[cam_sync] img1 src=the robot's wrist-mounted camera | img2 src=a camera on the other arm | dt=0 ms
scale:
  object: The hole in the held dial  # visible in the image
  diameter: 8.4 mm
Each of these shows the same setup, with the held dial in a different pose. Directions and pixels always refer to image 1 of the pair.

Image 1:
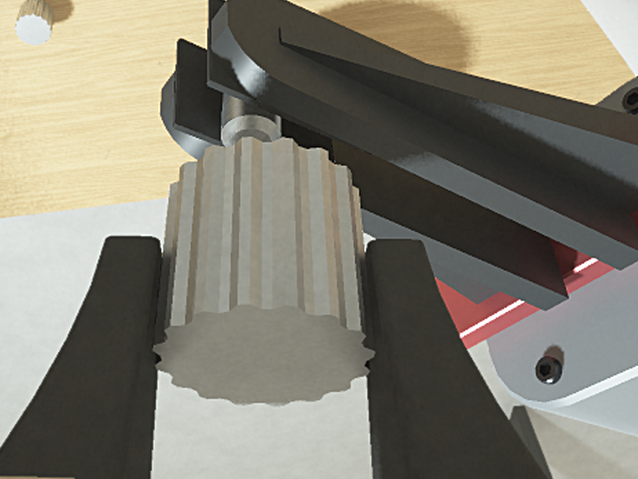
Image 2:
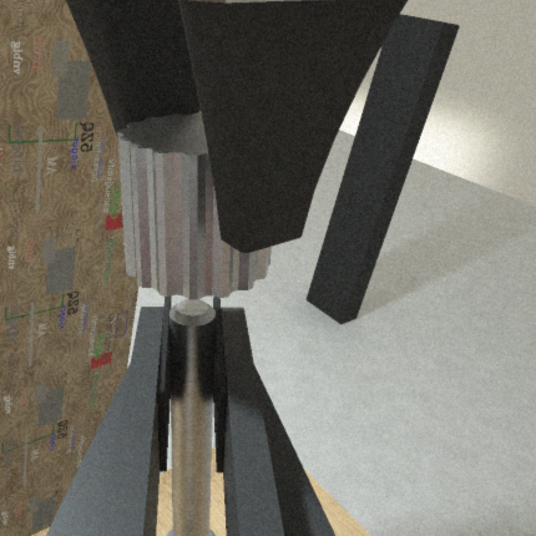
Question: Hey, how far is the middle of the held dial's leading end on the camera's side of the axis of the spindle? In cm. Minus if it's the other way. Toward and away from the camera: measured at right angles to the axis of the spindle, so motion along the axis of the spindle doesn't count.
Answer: -0.02
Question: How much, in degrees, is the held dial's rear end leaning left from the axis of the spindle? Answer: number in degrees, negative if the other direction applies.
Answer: 0
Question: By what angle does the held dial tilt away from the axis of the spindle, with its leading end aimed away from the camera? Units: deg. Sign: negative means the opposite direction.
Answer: 0

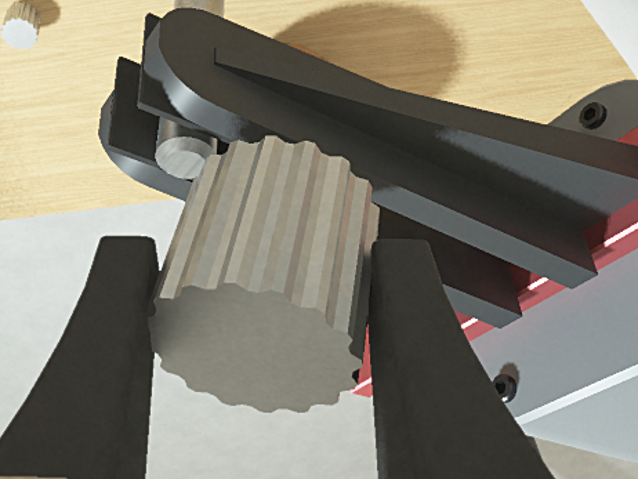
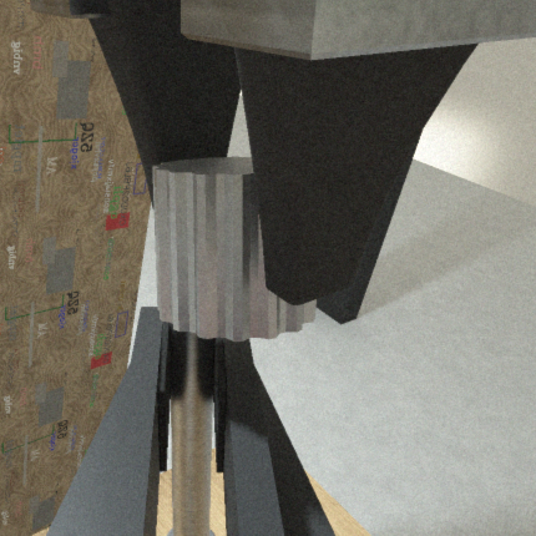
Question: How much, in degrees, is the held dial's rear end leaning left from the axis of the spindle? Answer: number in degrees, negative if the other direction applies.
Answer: 11
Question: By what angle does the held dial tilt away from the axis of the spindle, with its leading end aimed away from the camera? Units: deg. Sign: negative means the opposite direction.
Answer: 5

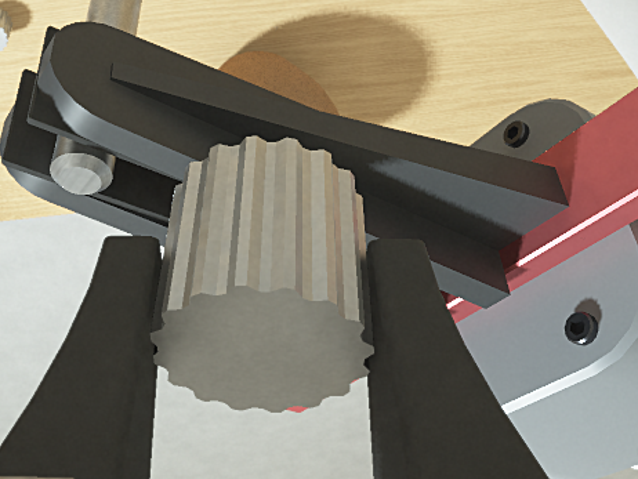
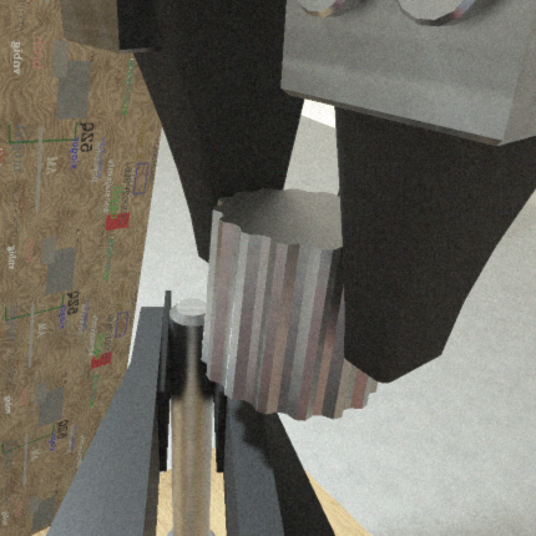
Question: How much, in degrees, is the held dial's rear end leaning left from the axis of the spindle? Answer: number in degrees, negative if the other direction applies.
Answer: 3
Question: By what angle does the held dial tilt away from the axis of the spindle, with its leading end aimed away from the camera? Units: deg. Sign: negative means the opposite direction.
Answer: 5
